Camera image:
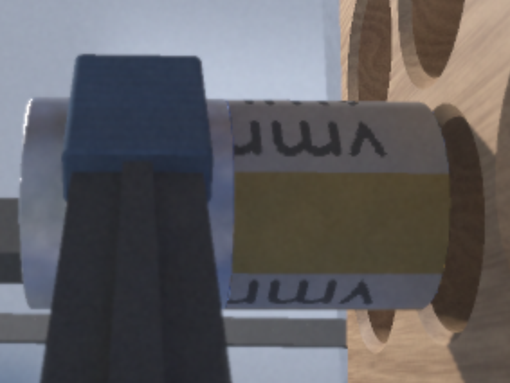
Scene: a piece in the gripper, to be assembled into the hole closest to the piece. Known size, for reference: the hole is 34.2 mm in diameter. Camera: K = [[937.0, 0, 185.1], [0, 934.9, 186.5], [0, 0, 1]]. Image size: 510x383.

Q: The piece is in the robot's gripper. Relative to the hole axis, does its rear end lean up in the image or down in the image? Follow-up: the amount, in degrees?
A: Down, 1°
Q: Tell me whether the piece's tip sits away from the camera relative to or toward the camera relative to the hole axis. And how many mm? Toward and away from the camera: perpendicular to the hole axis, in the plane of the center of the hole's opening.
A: Away, 0.5 mm
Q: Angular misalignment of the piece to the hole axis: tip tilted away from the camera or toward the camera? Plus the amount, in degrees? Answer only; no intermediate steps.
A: 0°
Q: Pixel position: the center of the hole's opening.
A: [440, 223]
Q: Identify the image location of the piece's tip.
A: [417, 206]
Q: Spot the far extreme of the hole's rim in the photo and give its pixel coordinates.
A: [409, 222]
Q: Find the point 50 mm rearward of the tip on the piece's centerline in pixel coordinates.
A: [102, 203]
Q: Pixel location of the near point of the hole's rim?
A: [479, 225]
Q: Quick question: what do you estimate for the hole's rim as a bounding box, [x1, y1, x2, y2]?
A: [408, 116, 479, 332]
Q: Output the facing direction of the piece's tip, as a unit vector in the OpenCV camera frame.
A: [1.00, 0.01, 0.05]
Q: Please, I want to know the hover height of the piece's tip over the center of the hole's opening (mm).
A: 3.5 mm
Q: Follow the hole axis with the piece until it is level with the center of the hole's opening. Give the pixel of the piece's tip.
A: [439, 206]
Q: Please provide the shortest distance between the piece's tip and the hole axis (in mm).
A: 2.8 mm
